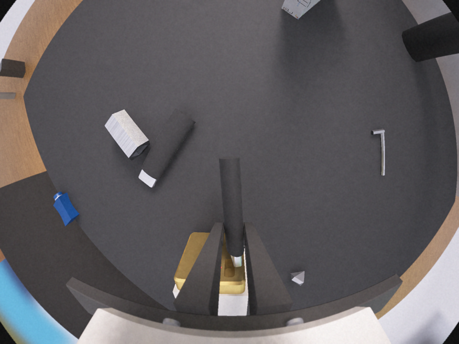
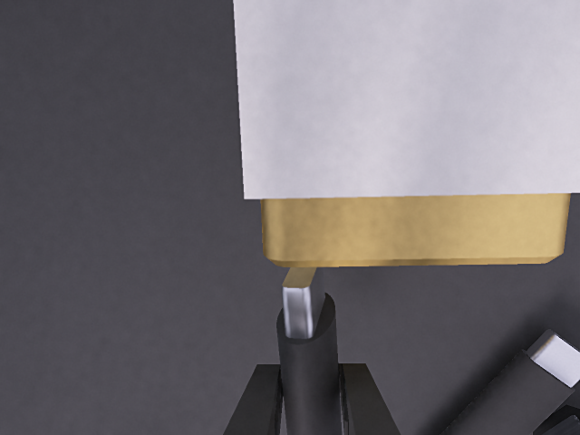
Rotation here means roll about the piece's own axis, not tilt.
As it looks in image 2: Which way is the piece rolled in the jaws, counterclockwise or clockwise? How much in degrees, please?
Clockwise, 11°
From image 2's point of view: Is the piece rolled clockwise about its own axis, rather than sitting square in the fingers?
Yes
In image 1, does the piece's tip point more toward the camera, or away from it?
Away
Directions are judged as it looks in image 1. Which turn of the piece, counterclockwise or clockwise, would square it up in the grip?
Clockwise
